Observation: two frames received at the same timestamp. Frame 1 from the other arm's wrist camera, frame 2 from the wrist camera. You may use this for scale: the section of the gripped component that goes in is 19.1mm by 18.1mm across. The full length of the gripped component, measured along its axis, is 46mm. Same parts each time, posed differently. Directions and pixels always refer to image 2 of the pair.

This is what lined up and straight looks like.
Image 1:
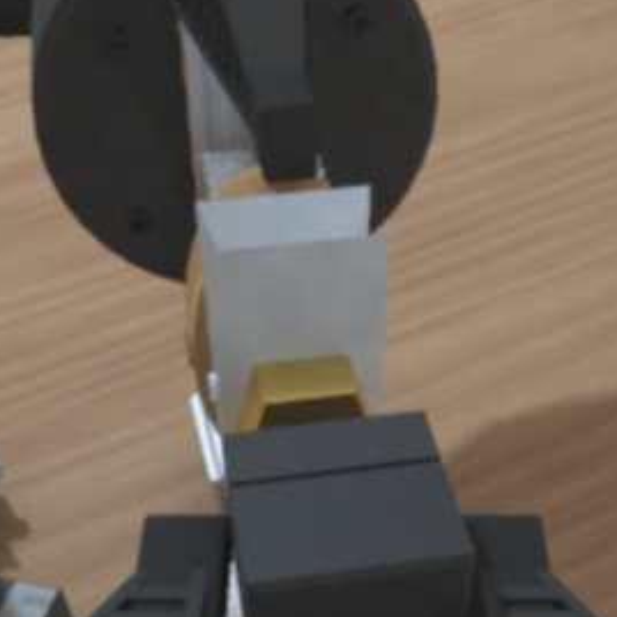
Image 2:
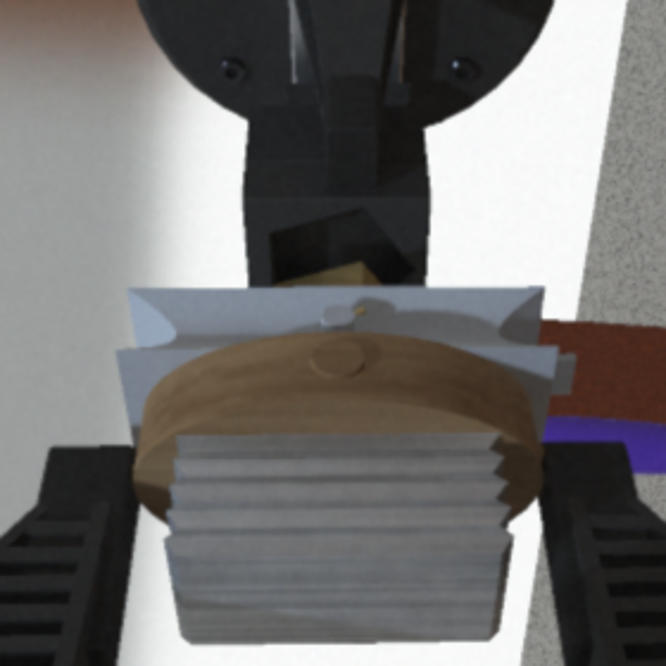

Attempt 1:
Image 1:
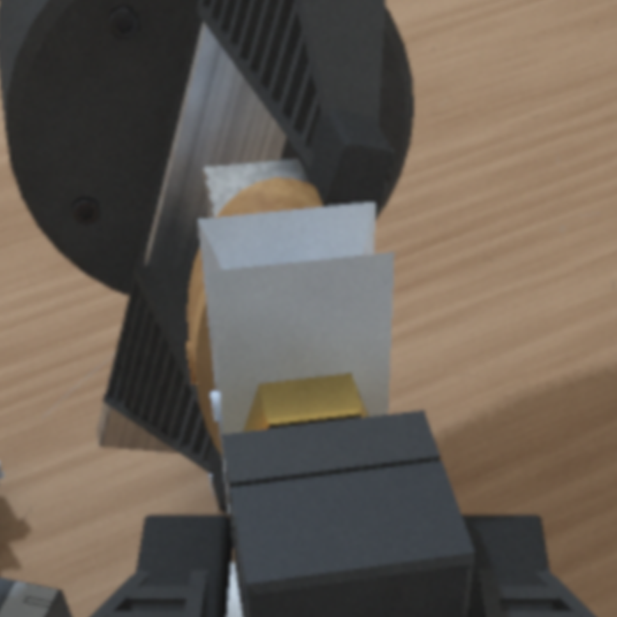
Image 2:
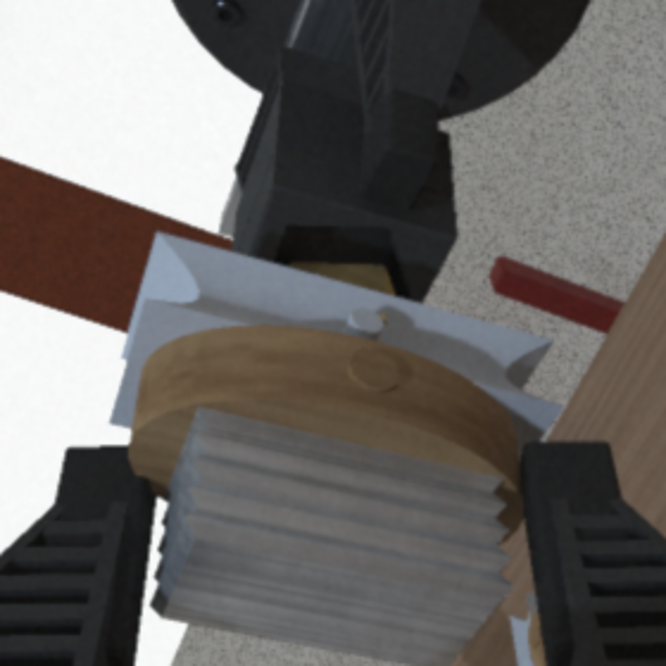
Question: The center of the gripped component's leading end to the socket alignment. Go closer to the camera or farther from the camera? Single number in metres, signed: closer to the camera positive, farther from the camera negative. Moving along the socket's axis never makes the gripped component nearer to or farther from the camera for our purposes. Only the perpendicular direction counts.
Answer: -0.0001
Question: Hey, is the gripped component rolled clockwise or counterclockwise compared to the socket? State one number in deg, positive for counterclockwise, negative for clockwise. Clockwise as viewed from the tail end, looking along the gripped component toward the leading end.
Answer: 0

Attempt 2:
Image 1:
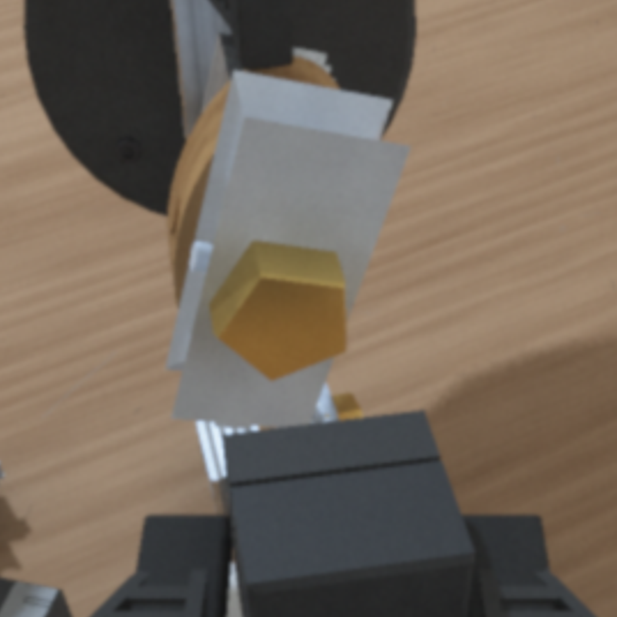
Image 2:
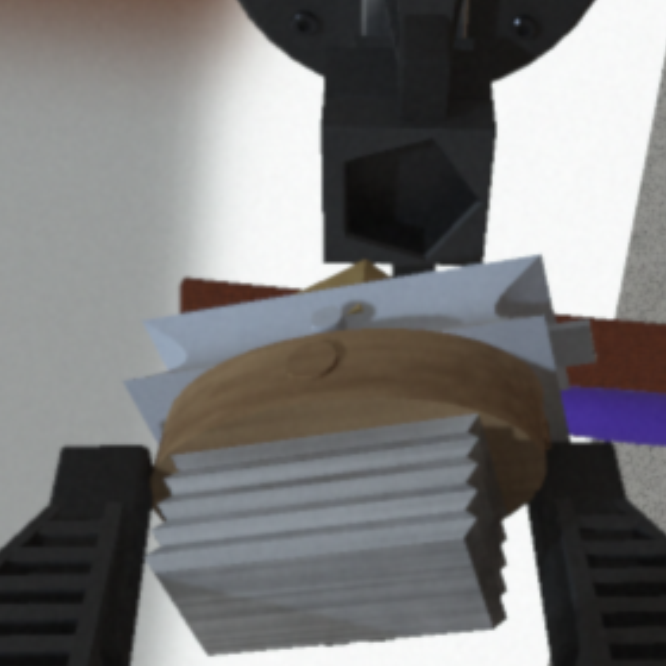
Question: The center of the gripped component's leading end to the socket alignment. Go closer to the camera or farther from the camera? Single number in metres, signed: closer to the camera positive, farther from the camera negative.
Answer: -0.0003
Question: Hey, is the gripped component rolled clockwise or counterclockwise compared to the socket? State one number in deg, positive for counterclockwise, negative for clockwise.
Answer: 16
